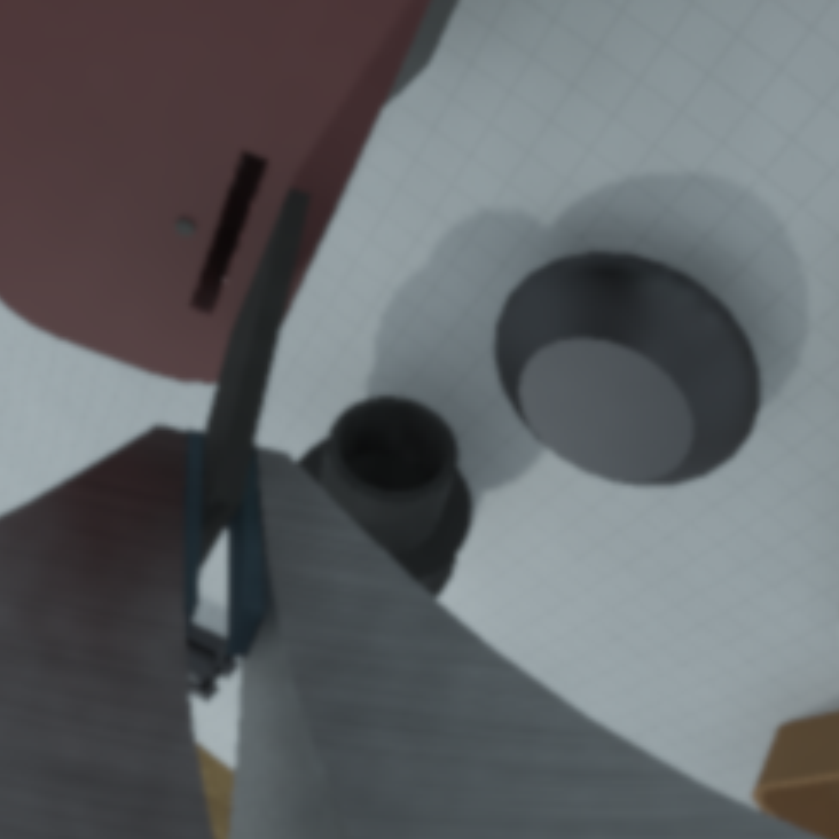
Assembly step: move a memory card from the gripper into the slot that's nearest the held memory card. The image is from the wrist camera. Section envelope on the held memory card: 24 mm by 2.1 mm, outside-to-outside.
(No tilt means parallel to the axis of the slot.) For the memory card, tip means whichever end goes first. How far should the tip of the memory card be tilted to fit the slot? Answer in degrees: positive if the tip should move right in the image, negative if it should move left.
+3°

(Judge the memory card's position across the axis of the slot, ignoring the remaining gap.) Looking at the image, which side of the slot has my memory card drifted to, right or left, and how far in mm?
Right, 5 mm

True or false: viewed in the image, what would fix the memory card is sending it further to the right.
False

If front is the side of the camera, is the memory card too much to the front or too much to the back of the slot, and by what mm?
Too much to the back, 1 mm.
